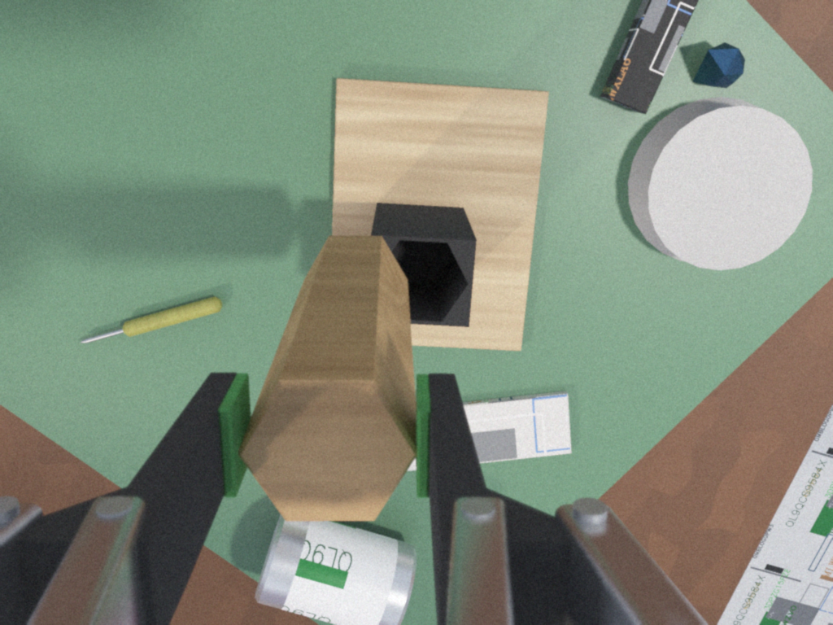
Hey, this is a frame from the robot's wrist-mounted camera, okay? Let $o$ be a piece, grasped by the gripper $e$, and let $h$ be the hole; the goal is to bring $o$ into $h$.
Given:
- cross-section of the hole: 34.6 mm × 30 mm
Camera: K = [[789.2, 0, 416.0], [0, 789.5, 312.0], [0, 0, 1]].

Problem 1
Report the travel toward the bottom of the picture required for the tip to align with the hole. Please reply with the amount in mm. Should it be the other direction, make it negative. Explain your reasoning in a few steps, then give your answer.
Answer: Tip at (356, 278), hole at (421, 281)
Gap along the axis ≈ 22.1 mm
Pushed straight in, it lands at (359, 262)
Its miss has a component of 19.2 px toward the top of the picture
Scale that way ≈ 2.67 px/mm
Offset = 19.2 / 2.67 = 7.2 mm
=> 7.2
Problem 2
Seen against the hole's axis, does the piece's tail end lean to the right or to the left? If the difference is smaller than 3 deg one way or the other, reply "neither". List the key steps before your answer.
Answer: Tip at (356, 278)
50 mm back along its center line: (348, 328)
If it were straight, that would be at (345, 327)
The difference has a component of 2.6 px to the right
At about 3.65 px/mm, that's 2.6 / 3.65 = 0.7 mm
Its tail end leans asin(0.7 / 50) = 1° that way, so its tip points to the left
=> neither
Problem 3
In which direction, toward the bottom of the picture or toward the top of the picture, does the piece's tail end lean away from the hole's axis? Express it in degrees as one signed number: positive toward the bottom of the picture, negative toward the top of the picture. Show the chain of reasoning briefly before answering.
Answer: Tip at (356, 278)
50 mm back along its center line: (348, 328)
If it were straight, that would be at (345, 327)
The difference has a component of 1.2 px toward the bottom of the picture
At about 3.45 px/mm, that's 1.2 / 3.45 = 0.3 mm
Its tail end leans asin(0.3 / 50) = 0° that way
=> 0
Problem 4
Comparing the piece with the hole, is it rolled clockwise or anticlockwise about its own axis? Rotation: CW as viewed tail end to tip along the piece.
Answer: Anticlockwise
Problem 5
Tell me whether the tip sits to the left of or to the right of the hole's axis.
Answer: Left
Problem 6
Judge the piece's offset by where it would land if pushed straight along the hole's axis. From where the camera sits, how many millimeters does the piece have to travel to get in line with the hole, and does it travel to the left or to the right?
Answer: 22.2 mm, to the right
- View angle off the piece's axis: 16 deg
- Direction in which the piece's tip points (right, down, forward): [-0.03, -0.31, 0.95]
